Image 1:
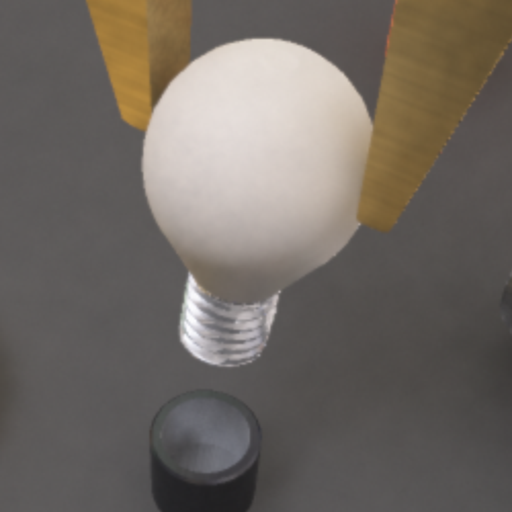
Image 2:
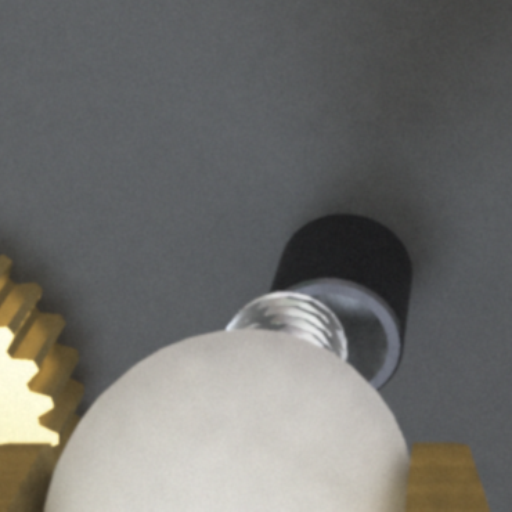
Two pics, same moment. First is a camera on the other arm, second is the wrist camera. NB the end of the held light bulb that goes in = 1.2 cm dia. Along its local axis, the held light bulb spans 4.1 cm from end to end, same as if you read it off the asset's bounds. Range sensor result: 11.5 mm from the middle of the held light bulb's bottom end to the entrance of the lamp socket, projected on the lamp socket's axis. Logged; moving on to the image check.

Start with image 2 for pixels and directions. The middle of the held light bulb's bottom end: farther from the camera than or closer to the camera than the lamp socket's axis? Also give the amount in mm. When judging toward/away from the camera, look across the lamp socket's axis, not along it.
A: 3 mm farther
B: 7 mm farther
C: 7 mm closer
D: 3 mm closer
C

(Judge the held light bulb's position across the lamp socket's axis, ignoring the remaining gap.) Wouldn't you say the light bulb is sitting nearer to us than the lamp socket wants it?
Yes

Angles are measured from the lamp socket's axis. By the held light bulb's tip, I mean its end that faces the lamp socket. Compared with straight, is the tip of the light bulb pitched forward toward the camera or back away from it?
The tip is pitched back away from the camera.

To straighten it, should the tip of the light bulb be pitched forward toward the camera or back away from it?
The tip should be pitched forward toward the camera.

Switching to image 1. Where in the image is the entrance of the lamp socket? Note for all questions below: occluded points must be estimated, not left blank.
(205, 434)

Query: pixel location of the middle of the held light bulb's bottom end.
(222, 337)

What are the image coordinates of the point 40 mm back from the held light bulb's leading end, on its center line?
(280, 64)

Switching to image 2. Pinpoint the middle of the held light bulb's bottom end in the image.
(286, 346)

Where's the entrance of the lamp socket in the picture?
(329, 344)

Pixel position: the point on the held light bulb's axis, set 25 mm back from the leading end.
(240, 498)

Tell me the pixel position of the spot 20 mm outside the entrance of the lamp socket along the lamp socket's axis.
(299, 477)

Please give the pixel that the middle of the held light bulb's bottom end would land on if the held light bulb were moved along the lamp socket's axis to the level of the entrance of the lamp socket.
(305, 280)

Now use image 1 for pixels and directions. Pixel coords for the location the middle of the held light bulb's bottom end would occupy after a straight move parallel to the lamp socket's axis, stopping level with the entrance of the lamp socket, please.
(219, 388)
